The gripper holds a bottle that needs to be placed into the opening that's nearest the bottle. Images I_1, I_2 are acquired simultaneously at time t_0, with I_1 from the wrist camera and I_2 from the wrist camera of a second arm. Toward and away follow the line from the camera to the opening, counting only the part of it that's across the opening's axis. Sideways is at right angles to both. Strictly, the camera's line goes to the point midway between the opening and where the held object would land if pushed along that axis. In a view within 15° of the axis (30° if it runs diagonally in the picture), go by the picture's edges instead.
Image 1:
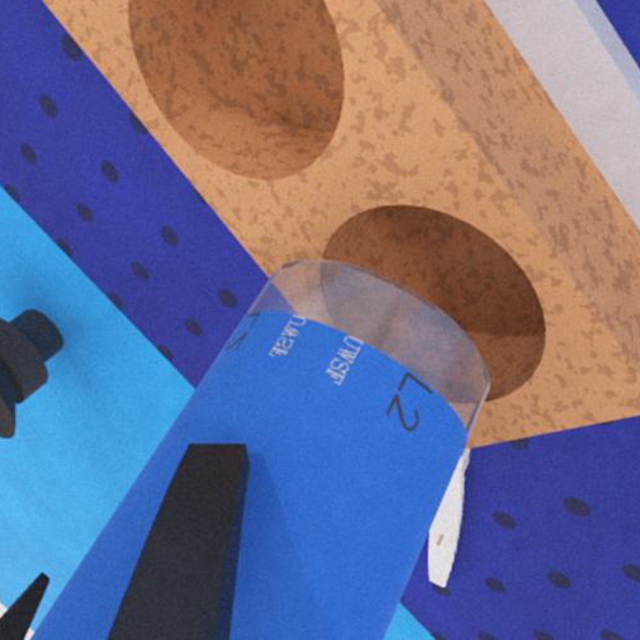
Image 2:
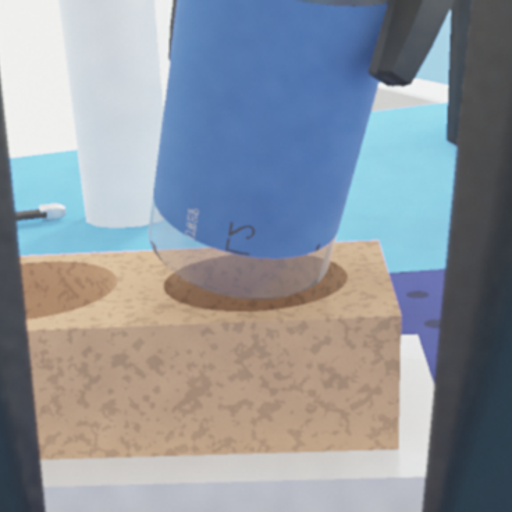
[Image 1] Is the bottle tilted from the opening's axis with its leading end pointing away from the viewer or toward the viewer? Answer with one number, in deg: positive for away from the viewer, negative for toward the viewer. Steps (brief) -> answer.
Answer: If it were straight, the bottle would be seen about 48° from end-on
It's seen about 66° from end-on
Its tail end leans 66 - 48 = 18° away from the viewer, so its leading end points toward the viewer
Final answer: -18

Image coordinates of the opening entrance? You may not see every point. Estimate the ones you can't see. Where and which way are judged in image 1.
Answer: [423, 312]

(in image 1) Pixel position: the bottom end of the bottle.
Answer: [379, 330]

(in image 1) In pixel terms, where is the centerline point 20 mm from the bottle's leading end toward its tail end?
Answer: [326, 427]

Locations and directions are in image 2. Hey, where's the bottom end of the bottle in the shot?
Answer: [237, 251]

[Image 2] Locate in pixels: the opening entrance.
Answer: [255, 279]

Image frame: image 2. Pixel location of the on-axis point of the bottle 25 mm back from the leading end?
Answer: [257, 154]

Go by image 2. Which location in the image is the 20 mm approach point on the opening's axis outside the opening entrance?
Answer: [250, 197]

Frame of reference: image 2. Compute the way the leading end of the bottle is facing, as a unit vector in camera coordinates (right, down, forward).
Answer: [-0.16, 0.74, 0.66]

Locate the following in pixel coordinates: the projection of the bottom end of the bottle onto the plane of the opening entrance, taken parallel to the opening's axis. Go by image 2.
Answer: [239, 284]

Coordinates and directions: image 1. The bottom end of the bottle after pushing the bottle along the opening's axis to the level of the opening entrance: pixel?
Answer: [398, 303]

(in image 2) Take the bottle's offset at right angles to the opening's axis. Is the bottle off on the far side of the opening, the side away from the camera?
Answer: No
